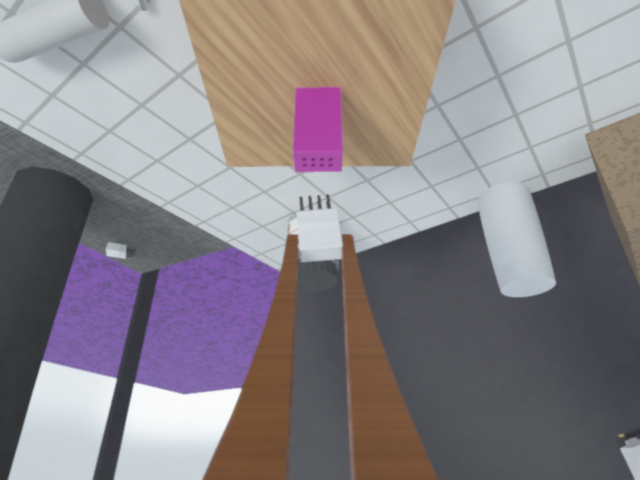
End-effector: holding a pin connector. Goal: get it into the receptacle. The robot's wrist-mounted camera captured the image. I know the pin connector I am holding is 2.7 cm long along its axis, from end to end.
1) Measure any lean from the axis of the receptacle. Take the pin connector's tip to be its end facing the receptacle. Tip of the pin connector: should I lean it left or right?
Right.

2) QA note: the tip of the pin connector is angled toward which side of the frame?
Left

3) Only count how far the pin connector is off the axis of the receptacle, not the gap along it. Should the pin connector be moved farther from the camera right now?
No

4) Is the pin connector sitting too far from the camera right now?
Yes

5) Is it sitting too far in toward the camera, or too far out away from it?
Too far out away from it

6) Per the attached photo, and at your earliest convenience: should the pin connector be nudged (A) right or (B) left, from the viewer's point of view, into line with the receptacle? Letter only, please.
A

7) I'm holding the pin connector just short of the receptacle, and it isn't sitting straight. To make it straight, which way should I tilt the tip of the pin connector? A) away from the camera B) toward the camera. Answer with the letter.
B
